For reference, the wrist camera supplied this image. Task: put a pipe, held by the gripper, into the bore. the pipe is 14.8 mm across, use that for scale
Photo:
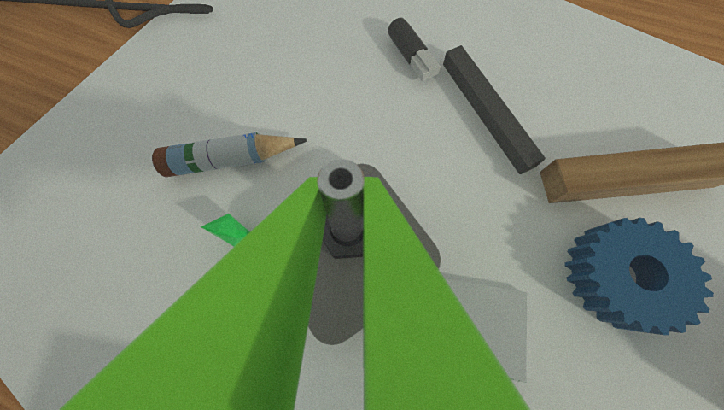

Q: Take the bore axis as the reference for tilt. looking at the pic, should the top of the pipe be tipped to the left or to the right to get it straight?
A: left
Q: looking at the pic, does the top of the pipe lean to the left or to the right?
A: right
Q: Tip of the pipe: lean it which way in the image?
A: Right
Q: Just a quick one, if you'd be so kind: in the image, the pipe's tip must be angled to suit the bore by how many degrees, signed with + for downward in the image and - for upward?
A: -5°
